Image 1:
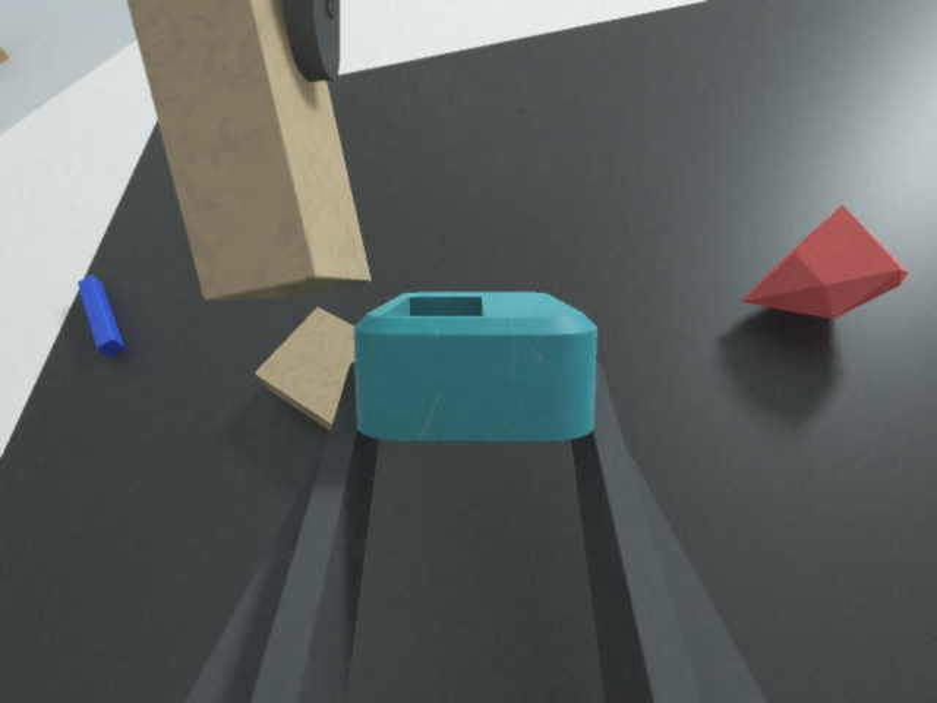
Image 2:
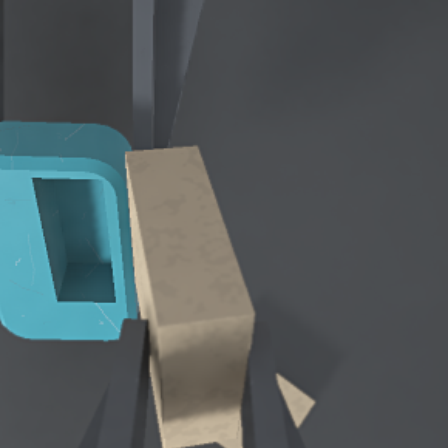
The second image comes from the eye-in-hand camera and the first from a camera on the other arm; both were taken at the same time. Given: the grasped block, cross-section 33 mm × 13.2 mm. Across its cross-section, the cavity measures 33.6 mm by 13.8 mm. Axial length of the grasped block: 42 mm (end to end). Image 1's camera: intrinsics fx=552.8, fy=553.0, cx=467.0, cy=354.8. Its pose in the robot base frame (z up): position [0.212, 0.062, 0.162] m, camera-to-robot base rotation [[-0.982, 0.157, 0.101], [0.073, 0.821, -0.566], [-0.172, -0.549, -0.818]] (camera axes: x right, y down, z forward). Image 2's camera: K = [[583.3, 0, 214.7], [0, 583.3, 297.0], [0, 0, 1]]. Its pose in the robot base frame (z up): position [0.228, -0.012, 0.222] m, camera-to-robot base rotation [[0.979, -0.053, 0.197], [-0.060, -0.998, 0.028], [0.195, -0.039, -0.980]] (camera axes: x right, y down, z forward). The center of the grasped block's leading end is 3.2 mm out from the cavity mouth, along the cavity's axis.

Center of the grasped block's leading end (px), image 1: (304, 289)
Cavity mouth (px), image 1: (440, 304)
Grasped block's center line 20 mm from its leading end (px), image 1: (271, 148)
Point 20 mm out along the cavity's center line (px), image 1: (438, 176)
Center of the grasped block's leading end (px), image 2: (163, 219)
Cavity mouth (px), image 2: (77, 246)
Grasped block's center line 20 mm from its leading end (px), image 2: (179, 290)
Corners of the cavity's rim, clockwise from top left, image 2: (31, 177), (102, 179), (116, 302), (57, 301)
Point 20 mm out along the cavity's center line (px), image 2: (60, 311)
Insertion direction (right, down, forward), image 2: [-0.01, -0.69, 0.73]
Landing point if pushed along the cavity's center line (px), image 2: (164, 210)
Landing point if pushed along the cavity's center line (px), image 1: (306, 311)
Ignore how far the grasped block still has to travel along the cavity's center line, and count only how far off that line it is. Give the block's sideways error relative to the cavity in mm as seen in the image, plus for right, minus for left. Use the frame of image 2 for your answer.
+16 mm
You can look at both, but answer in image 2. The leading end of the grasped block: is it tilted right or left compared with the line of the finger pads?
Left
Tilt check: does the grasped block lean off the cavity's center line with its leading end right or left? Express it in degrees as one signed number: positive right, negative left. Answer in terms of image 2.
-12
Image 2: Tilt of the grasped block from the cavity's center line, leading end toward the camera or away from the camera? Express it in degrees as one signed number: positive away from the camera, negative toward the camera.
-1
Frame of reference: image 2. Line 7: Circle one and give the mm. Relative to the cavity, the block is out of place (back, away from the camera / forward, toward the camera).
Forward, toward the camera, 14 mm
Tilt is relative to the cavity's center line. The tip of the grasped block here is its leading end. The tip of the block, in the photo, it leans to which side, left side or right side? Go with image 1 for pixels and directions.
right
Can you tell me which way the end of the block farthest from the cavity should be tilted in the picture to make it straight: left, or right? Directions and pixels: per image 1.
Right
